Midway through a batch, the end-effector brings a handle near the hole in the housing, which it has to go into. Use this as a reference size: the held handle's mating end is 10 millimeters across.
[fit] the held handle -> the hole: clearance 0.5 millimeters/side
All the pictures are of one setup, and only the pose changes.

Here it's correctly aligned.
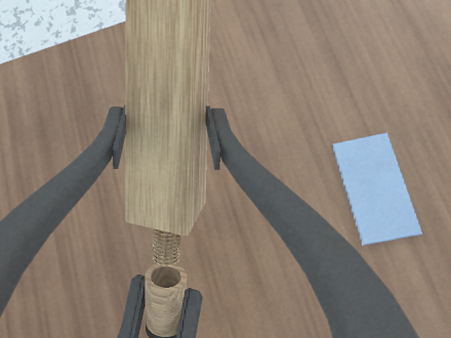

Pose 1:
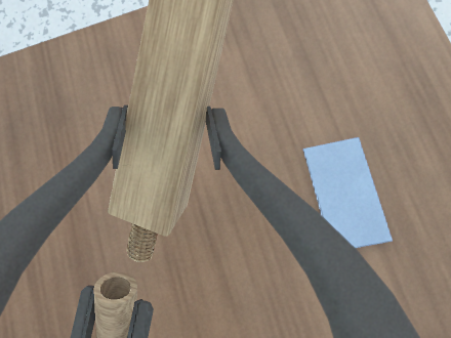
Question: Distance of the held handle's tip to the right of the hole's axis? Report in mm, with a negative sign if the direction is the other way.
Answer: 8.8

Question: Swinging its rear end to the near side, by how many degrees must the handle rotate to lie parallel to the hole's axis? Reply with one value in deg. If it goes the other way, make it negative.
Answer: -2

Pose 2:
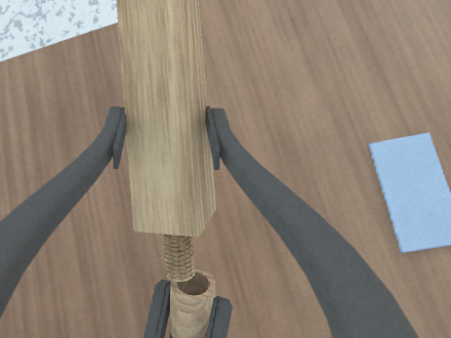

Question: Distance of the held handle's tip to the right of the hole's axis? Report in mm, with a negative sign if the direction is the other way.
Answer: -4.2

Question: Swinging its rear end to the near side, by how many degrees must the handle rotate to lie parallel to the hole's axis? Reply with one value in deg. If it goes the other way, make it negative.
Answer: 11

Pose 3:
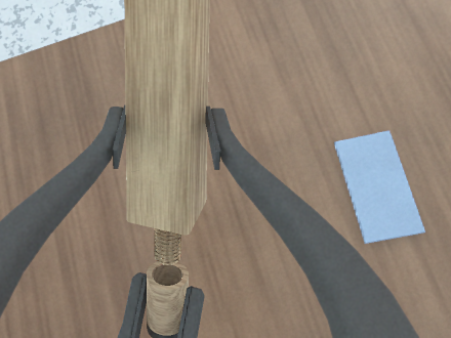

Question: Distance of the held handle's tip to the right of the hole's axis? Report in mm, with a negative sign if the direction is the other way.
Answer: 0.0

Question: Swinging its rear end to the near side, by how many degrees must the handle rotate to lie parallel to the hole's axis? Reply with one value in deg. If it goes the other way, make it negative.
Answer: -1

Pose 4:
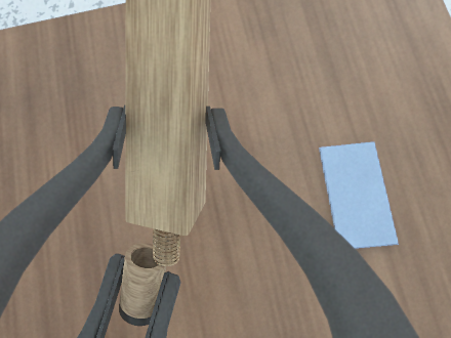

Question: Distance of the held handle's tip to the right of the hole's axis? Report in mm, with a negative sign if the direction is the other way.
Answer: 7.2
